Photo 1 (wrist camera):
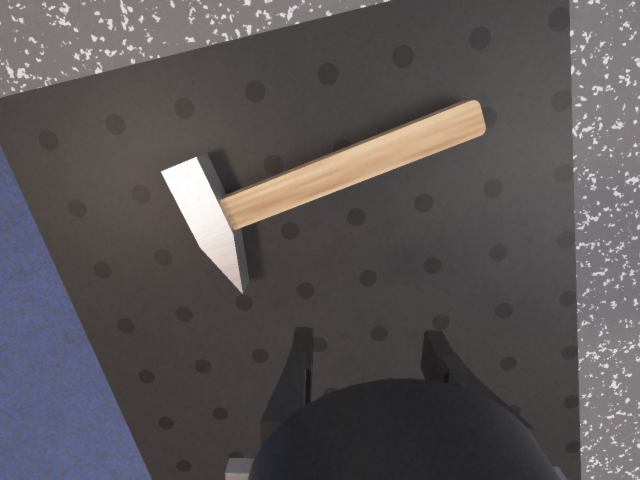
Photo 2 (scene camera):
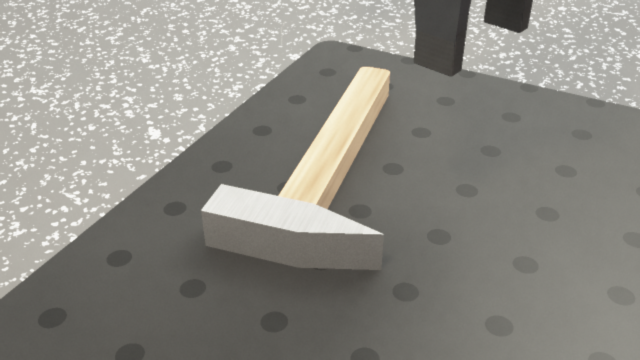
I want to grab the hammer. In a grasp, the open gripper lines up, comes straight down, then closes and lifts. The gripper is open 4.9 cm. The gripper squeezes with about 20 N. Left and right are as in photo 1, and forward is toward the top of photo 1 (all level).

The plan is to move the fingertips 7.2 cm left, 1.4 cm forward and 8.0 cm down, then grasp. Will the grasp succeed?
Yes.

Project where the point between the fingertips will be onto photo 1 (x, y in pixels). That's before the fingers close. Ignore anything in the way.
(241, 255)
